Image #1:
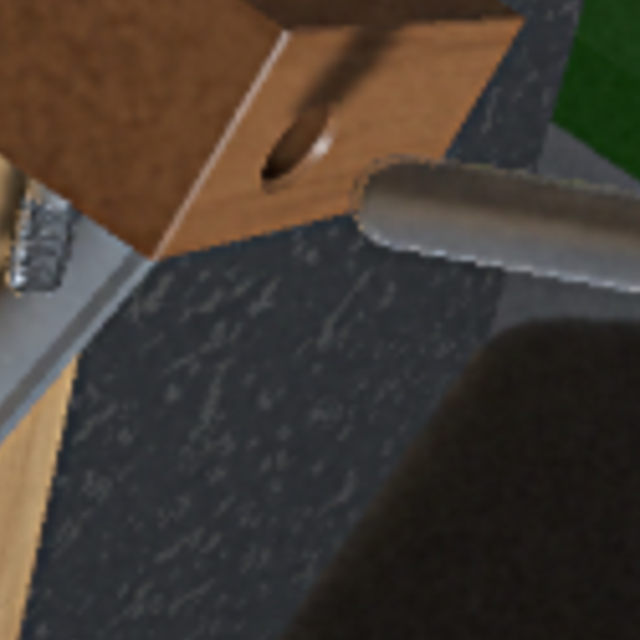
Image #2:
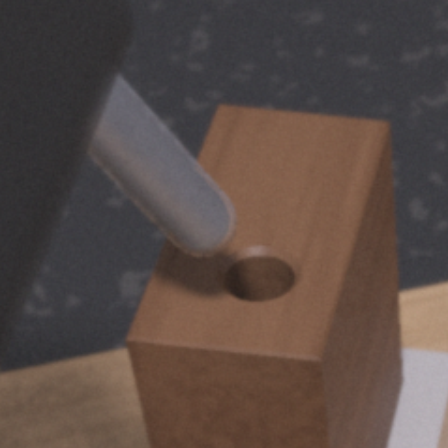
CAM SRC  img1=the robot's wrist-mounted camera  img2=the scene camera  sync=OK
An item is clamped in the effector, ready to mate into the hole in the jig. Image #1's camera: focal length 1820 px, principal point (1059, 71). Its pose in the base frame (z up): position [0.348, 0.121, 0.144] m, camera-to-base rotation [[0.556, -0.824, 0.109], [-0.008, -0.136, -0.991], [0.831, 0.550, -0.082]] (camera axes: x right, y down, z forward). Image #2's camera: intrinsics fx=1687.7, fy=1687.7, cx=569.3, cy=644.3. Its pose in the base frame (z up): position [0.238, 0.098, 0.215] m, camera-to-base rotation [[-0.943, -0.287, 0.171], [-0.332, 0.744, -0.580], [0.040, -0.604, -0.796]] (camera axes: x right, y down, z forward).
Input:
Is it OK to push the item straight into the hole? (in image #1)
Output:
No. Swing the item's rear end 20 deg down in the image and 20 deg farther from the camera, pivoting on its leading end. Move the item 0.0063 m farther from the camera. Then guide it straight in.
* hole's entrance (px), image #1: (302, 146)
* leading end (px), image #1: (361, 193)
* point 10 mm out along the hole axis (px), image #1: (390, 208)
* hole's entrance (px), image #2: (258, 273)
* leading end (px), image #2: (221, 242)
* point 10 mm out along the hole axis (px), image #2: (249, 206)
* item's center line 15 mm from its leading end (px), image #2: (140, 154)
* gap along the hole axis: 0.0094 m
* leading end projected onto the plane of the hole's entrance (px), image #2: (231, 304)
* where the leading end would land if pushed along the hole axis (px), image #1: (275, 133)
